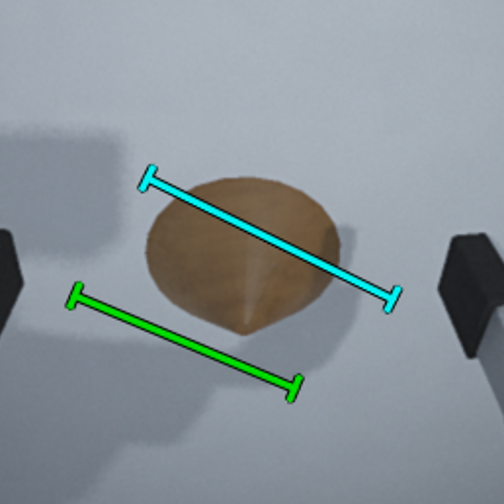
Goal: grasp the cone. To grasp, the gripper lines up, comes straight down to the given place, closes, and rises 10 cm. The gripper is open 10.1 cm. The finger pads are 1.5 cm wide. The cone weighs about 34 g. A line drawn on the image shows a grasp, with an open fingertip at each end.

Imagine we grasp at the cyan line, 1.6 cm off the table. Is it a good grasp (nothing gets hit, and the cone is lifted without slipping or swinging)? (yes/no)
no
